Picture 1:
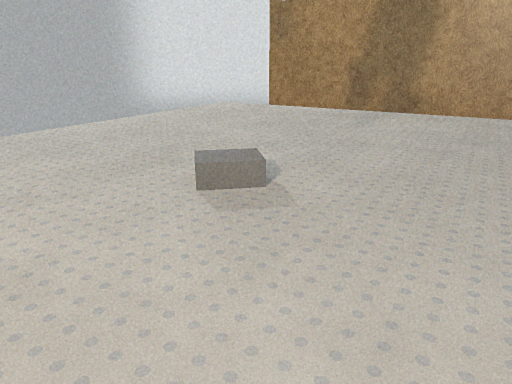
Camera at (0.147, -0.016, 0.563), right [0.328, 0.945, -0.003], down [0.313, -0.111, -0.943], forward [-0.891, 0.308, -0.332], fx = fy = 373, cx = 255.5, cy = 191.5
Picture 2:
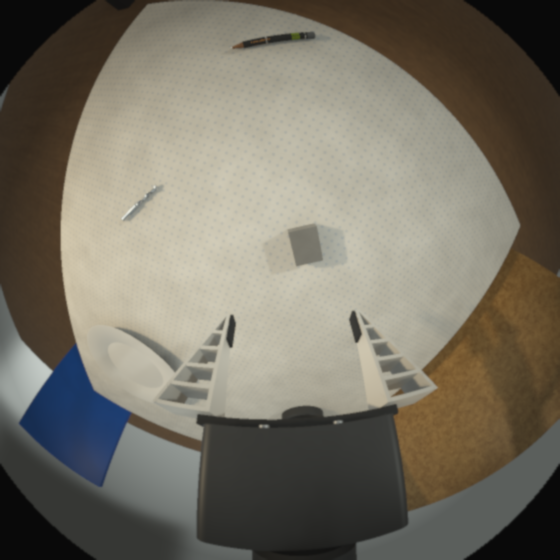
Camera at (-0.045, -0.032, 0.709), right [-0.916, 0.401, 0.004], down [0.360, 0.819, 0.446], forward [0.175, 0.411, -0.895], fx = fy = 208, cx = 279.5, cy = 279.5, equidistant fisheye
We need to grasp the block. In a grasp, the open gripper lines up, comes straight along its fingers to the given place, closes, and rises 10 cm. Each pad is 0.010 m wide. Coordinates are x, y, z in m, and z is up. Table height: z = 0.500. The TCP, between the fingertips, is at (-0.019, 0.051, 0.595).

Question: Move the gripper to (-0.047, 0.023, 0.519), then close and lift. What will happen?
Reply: The fingers miss it, and close on air.

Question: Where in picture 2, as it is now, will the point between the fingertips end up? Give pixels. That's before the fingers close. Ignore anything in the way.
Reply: (304, 237)

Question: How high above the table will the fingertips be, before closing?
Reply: 0.019 m

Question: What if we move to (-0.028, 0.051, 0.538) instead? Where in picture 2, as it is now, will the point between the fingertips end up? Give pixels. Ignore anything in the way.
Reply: (298, 277)

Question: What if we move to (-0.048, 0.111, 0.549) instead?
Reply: (339, 324)
